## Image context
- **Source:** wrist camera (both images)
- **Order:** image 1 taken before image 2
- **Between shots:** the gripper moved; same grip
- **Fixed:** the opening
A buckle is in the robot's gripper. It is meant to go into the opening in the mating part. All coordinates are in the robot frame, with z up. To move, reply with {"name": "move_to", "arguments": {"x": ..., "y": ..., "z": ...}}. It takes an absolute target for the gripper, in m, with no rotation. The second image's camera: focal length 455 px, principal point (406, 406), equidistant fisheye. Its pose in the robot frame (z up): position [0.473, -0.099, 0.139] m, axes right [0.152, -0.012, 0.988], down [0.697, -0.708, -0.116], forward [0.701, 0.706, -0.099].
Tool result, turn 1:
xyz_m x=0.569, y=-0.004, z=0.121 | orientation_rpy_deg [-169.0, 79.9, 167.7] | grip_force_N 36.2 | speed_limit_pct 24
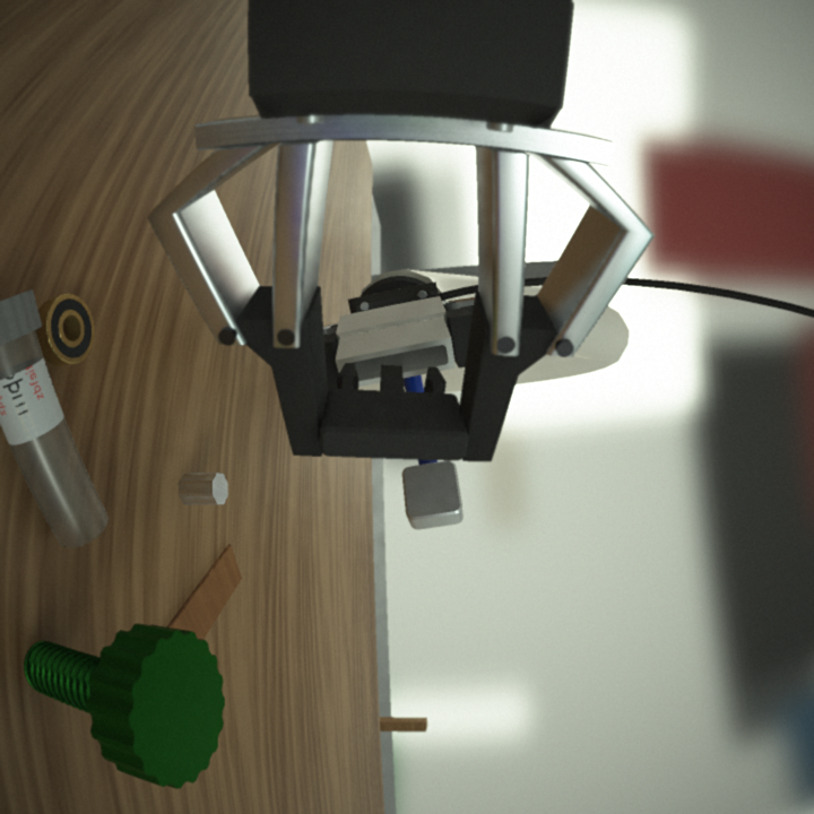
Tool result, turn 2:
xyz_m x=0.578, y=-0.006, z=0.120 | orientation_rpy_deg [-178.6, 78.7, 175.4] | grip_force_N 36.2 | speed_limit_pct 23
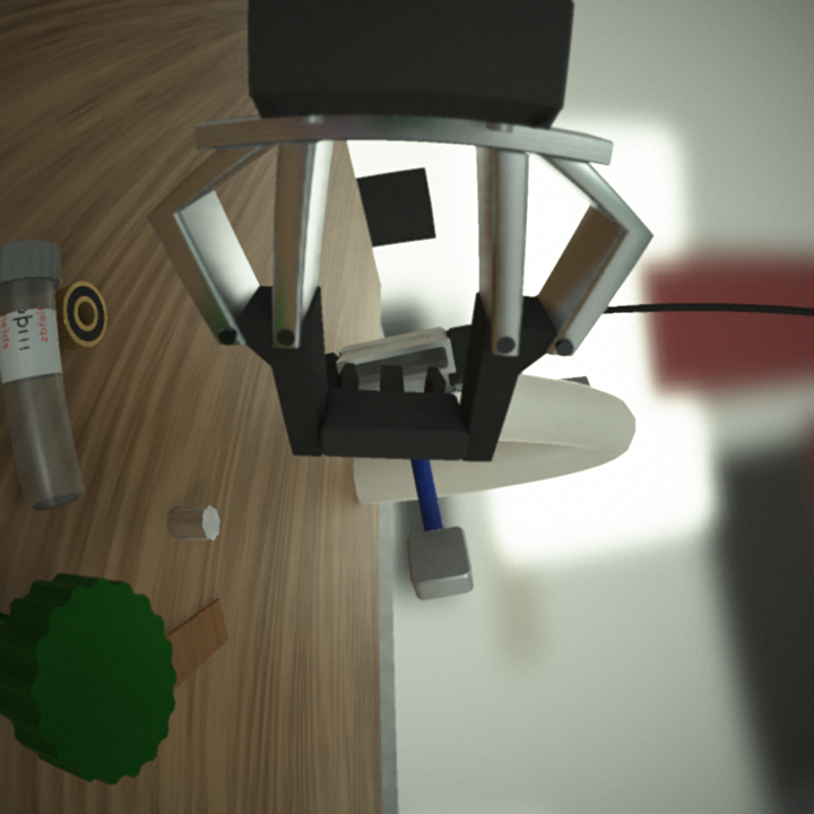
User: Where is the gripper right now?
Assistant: x=0.578, y=-0.006, z=0.120

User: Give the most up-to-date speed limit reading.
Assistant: 23%
